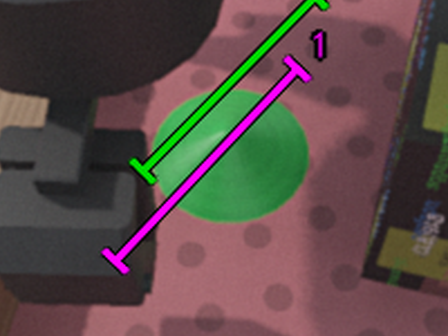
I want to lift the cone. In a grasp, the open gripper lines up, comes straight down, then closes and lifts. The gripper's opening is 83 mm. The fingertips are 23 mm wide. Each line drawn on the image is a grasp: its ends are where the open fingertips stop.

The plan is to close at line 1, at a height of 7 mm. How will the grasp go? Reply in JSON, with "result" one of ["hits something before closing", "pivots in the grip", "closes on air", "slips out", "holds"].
{"result": "slips out"}
